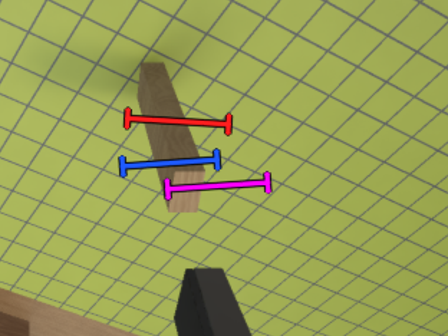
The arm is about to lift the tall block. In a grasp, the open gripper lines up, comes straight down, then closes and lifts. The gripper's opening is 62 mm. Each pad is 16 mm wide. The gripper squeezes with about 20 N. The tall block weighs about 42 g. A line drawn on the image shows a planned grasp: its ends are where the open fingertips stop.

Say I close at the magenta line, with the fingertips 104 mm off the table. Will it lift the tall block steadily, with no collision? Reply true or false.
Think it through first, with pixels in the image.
Open fingertips: [167, 189] and [267, 182]
Way in: a finger hits the tall block at [175, 205].
Answer: false
